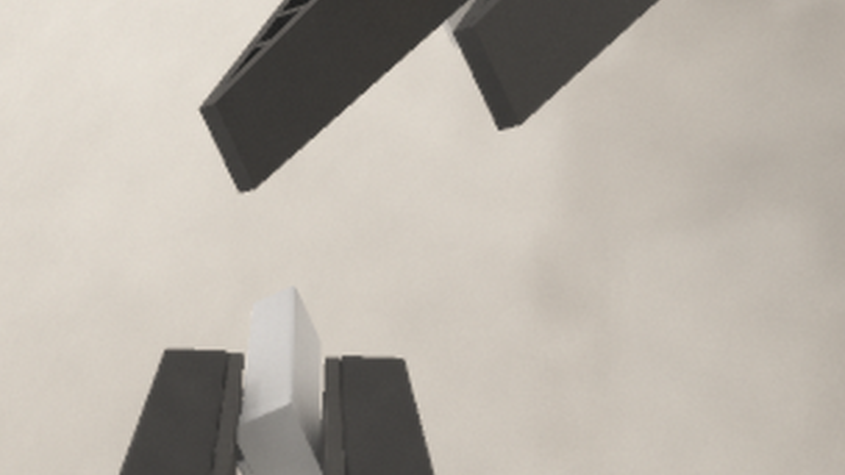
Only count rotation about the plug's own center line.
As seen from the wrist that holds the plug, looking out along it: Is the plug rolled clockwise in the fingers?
No
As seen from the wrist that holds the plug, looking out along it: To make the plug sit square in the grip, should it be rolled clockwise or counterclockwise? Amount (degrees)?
27° clockwise
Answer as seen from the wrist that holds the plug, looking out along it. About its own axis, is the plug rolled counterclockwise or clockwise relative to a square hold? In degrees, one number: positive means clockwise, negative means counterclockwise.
-27
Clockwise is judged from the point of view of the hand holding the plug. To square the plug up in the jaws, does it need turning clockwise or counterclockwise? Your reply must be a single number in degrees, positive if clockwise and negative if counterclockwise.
27
